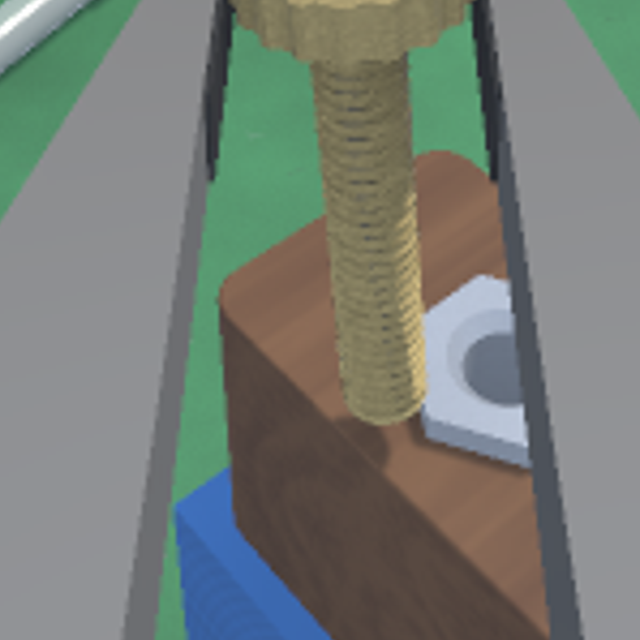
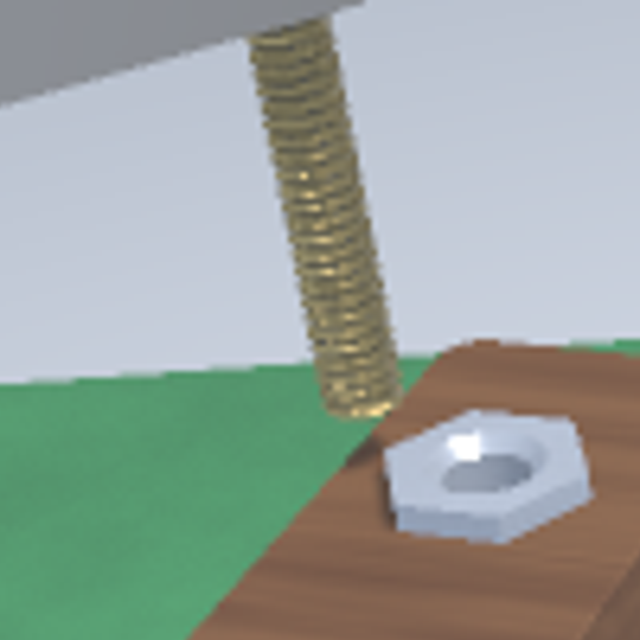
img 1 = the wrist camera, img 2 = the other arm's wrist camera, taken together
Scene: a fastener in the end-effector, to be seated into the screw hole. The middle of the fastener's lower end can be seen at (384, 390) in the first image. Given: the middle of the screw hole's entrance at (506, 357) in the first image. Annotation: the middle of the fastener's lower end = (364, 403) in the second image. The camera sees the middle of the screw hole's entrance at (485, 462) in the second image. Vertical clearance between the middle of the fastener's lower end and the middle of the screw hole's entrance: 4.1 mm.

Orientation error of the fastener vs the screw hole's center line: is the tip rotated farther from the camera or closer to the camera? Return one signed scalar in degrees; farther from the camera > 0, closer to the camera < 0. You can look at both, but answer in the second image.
-3
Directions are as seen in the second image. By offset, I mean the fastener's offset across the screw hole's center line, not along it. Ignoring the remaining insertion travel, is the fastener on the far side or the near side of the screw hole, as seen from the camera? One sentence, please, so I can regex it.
It is on the far side.
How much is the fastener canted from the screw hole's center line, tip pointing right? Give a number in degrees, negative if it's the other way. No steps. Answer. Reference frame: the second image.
1
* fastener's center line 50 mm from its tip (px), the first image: (359, 55)
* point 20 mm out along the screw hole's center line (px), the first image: (514, 238)
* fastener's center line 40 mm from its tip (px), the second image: (299, 81)
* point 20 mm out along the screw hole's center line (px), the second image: (461, 309)
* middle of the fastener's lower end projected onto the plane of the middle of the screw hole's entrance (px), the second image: (370, 432)
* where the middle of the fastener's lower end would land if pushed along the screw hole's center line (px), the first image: (384, 414)
